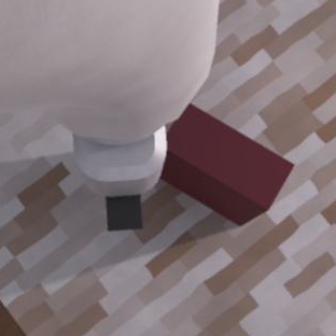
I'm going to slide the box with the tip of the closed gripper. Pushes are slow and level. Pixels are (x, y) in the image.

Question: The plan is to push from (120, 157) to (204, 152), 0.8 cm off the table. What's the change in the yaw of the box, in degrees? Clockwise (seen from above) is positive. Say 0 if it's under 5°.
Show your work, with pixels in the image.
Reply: In the image, it goes mostly right.
The center of mass is at (216, 170). Projected to the push's height, it's at (208, 180).
The push's line passes above the center of mass.
Pushing right, above the center of mass, turns it clockwise.
Answer: 22
